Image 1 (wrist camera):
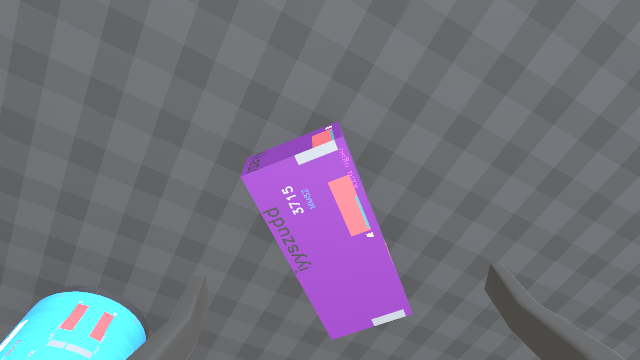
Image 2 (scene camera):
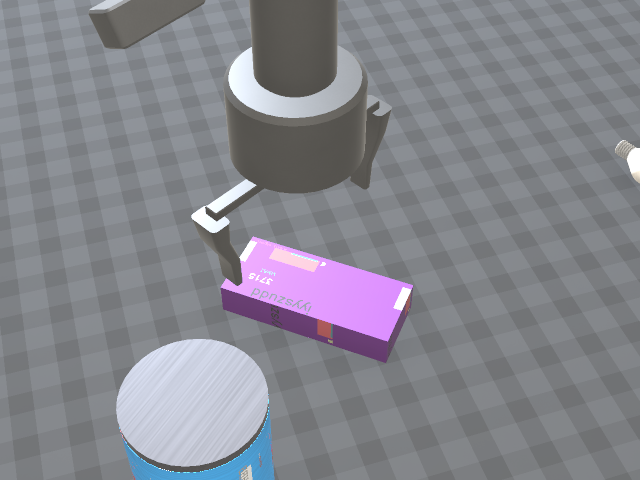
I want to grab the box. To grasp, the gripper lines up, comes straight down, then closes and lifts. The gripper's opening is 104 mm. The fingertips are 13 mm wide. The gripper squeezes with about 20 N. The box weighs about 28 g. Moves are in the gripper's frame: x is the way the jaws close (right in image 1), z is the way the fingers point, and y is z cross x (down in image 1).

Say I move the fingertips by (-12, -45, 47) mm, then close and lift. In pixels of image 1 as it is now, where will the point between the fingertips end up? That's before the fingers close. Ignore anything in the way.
(311, 128)

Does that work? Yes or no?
No
